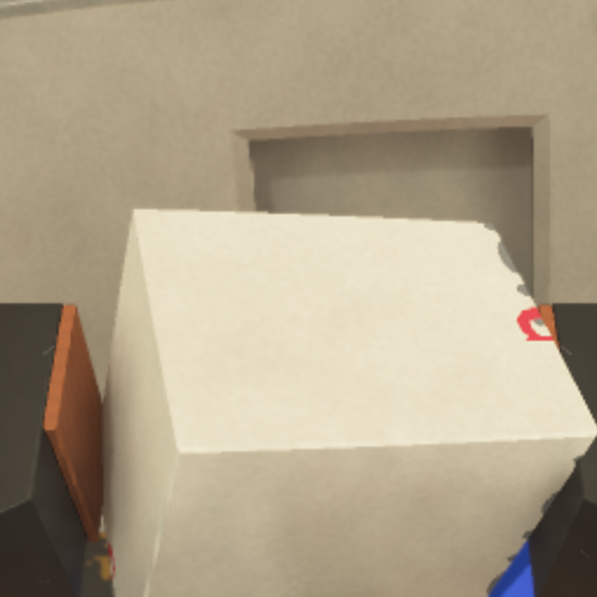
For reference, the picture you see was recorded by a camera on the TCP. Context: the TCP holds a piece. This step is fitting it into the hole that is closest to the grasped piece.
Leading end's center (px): (280, 345)
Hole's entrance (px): (397, 268)
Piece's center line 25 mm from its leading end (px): (337, 539)
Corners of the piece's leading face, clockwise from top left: (132, 206), (490, 221), (388, 447), (94, 456)
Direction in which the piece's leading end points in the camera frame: [-0.23, -0.73, 0.65]
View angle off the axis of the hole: 23°
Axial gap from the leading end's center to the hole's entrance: 0.0321 m
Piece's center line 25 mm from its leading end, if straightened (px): (251, 476)
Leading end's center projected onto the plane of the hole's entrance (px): (305, 237)

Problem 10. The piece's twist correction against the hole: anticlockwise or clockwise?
The twist correction is anticlockwise.

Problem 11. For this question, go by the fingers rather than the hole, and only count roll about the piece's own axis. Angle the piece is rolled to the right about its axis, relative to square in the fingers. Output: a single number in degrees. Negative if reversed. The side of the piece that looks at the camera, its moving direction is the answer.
+14

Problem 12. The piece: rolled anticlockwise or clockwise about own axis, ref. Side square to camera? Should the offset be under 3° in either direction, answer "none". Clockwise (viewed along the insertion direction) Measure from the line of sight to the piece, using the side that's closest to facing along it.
Clockwise

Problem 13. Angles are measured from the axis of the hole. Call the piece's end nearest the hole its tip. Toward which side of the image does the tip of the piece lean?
Left

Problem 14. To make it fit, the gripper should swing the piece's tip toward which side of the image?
Right

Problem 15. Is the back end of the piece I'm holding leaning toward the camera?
No.

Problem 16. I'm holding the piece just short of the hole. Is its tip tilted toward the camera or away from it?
Toward the camera.

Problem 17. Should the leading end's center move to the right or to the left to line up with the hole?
Right

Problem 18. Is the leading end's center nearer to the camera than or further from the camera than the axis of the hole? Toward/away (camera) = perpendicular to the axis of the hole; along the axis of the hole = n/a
Nearer

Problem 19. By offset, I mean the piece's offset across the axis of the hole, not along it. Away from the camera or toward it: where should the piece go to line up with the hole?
Away from it
